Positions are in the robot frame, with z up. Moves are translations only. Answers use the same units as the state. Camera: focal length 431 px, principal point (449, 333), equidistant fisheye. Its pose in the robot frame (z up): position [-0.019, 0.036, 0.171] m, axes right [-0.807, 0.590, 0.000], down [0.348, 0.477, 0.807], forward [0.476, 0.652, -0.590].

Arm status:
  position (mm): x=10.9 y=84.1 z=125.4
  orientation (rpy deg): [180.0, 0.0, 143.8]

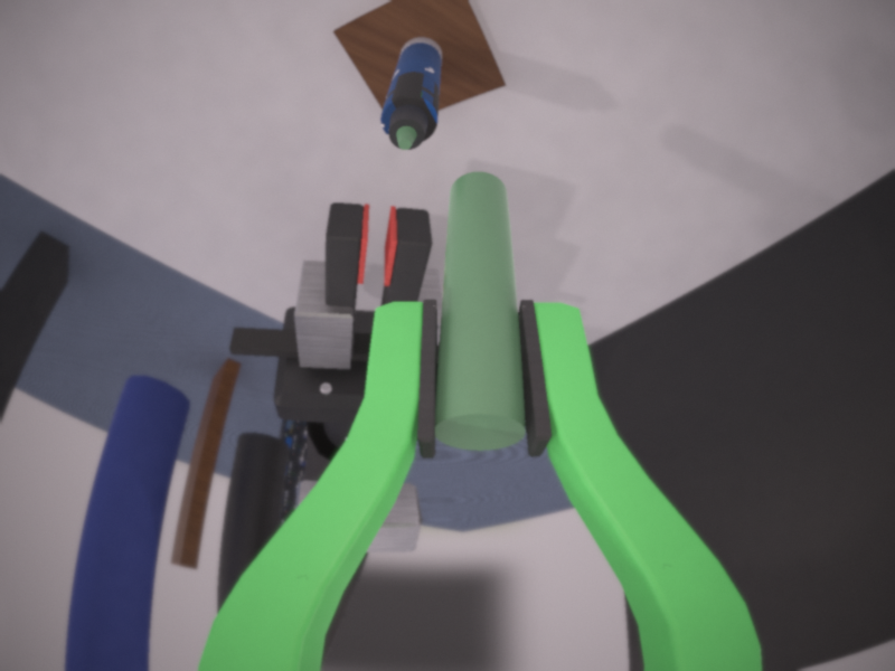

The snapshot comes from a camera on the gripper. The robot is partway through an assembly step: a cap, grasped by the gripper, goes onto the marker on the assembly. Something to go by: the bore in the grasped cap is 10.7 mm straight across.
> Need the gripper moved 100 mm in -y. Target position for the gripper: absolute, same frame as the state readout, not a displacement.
x=10.9 y=-15.9 z=125.4

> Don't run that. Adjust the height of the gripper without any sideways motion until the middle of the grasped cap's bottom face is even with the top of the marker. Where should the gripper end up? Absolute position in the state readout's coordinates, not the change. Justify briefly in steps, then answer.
Now at x=10.9 y=84.1 z=125.4
Move by x=0.0 y=0.0 z=-11.0
x: 10.9 + 0.0 = 10.9
y: 84.1 + 0.0 = 84.1
z: 125.4 - 11.0 = 114.4
So: x=10.9 y=84.1 z=114.4

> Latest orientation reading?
[180.0, 0.0, 143.8]
